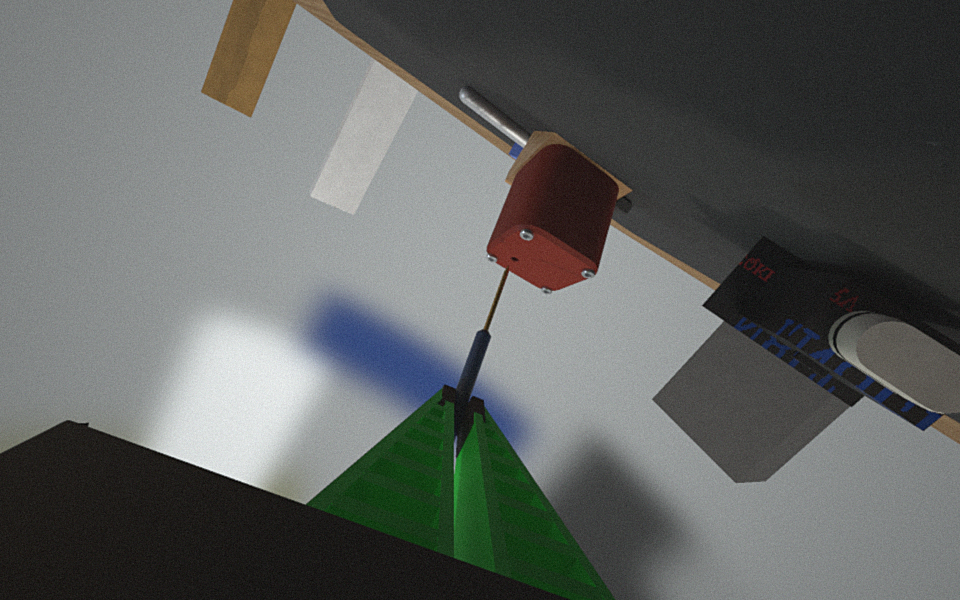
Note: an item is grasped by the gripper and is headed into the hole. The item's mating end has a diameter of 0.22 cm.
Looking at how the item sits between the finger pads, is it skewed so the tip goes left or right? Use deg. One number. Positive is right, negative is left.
-1
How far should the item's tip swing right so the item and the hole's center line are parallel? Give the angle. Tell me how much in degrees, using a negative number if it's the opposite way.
0
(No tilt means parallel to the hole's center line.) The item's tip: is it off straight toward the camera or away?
Toward, by 2°.
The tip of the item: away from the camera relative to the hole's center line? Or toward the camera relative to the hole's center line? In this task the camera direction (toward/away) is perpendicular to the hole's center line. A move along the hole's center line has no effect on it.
Toward
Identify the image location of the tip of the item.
(508, 265)
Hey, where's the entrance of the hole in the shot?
(514, 259)
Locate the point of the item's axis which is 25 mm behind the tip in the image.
(490, 316)
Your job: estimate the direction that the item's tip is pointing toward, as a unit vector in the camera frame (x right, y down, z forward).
[0.33, -0.88, 0.35]
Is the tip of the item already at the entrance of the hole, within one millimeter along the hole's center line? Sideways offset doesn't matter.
No
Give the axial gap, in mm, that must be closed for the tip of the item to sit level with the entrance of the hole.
9 mm
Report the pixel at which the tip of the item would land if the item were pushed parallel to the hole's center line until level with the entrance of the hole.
(514, 249)
